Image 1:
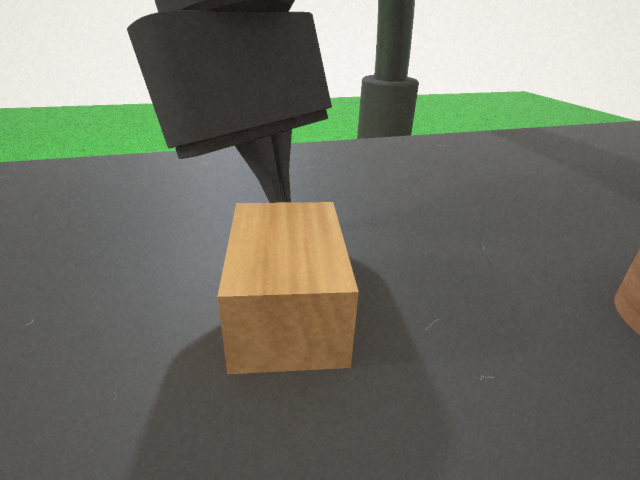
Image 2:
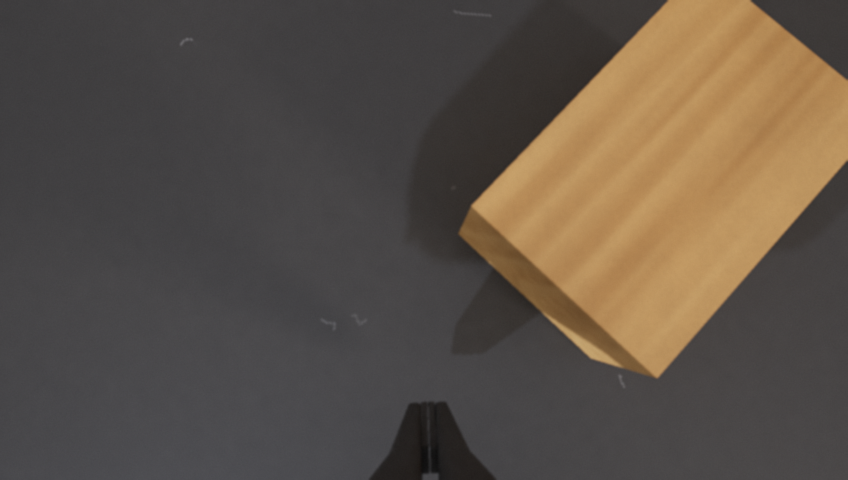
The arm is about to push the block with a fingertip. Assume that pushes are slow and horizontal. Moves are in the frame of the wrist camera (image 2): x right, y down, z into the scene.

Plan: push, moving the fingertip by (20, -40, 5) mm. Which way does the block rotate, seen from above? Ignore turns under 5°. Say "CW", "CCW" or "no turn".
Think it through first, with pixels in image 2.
The push goes from (428, 412) to (512, 236).
In image 2, it goes mostly up.
The center of mass is at (641, 182). Projected to the push's height, it's at (631, 188).
The push's line passes left of the center of mass.
Pushing up, left of the center of mass, turns it clockwise.
Answer: CW

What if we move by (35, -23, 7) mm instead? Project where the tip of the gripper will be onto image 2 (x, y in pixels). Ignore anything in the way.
(573, 305)

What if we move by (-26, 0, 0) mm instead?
(313, 412)

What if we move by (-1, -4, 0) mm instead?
(422, 396)

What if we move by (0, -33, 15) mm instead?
(428, 264)

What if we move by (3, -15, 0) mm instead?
(440, 344)
